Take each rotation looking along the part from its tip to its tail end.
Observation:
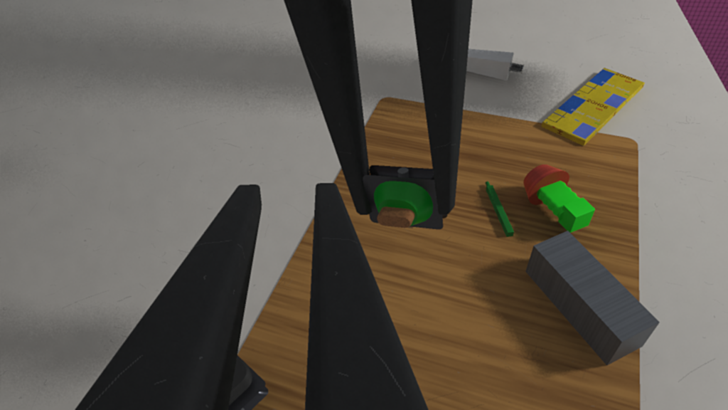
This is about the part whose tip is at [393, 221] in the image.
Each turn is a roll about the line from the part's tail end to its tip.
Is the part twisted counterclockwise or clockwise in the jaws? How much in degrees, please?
Clockwise, 7 deg
